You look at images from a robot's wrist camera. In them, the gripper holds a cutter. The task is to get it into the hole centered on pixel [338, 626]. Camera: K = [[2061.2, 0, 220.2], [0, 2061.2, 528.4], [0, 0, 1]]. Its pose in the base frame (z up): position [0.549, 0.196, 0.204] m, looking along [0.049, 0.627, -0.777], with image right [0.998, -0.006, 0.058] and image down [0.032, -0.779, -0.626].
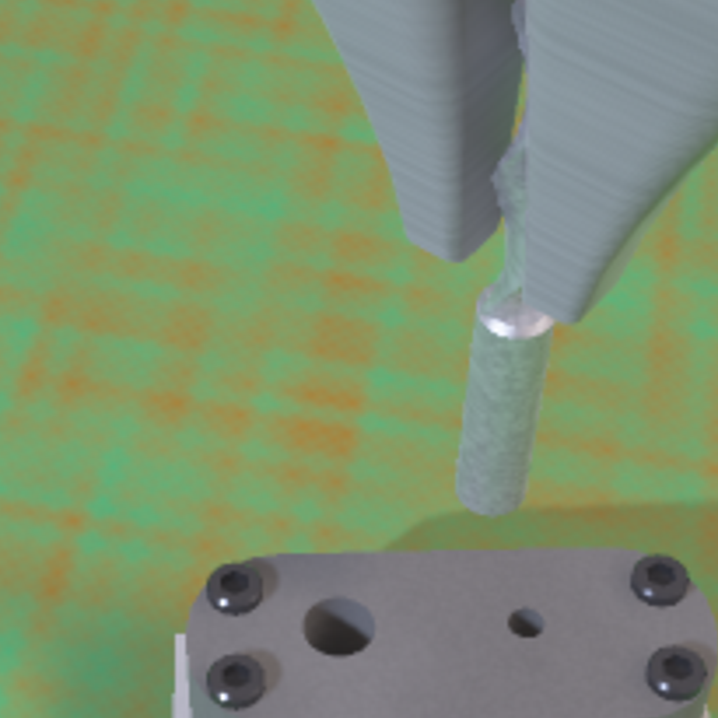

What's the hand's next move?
Tilt the cutter's tail end 3.4° away from the viewer, pivoting on its leading end. Move the cutter 15 mm to the left and 8 mm toward the viewer. Then guide it straight in.

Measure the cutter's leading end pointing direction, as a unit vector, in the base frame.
[0.08, 0.06, -1.00]

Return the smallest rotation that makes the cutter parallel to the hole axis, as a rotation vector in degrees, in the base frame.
[-3, 0, 0]

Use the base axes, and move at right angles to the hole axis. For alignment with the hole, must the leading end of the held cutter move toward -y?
yes
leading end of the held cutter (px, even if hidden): (490, 491)
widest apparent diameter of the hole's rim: 73 px
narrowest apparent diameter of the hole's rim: 59 px
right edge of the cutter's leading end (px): (518, 493)
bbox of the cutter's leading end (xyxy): [461, 468, 518, 514]
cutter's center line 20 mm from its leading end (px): (507, 371)
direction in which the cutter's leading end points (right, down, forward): [0.02, 0.58, 0.82]
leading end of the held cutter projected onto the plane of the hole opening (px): (479, 582)
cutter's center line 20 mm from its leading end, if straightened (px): (505, 361)
